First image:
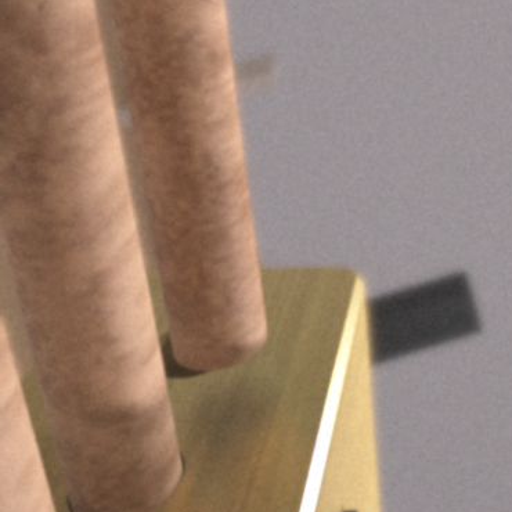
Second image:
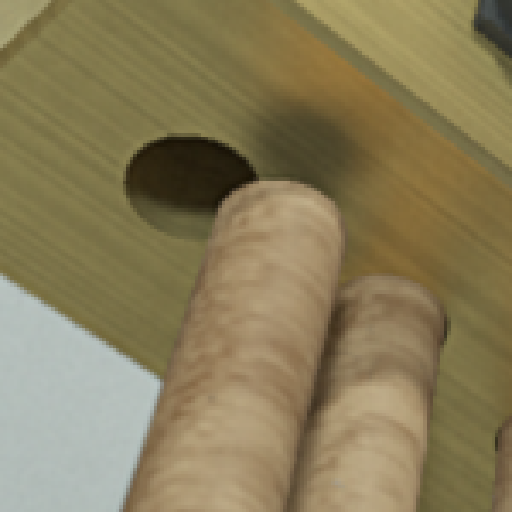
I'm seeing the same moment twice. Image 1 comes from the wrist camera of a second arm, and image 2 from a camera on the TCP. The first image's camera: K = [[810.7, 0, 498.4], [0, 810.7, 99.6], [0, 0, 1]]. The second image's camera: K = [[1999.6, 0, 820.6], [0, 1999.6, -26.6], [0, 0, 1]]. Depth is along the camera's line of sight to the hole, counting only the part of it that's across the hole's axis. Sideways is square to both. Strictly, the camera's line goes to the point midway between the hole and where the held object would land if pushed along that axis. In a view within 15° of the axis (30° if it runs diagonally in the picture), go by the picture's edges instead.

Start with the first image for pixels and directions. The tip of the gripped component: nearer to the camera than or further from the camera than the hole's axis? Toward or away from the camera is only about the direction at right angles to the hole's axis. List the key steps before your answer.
The first image: tip at (220, 340), hole at (193, 348)
The second image: tip at (281, 232), hole at (193, 188)
Let g be the gap along the axis, d the offset away from the first image's camera, and s the offset to the right in the first image
s ≈ 2.7 mm
In the first image it looks 0.1 mm out along the axis: 0.8 g + 0.59 d - 0.01 s = 0.1
In the second image it looks 6.4 mm across the axis (right is positive): -1.0 d + 0.04 s = 6.4
Solving: g = 4.8 mm, d = -6.3 mm
Final answer: Nearer
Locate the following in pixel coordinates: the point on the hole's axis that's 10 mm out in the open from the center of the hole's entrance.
(179, 268)
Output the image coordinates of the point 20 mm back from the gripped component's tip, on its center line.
(192, 156)
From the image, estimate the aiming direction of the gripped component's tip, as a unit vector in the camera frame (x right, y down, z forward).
[0.00, 0.93, 0.37]
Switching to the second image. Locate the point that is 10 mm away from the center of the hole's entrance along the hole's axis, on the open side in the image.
(160, 283)
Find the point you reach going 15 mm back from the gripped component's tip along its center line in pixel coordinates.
(237, 388)
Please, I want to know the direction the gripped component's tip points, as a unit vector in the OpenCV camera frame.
[-0.05, -0.53, 0.85]
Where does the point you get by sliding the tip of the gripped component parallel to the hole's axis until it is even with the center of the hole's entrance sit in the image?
(293, 188)
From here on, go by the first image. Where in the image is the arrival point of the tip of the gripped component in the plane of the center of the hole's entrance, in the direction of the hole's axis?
(226, 379)
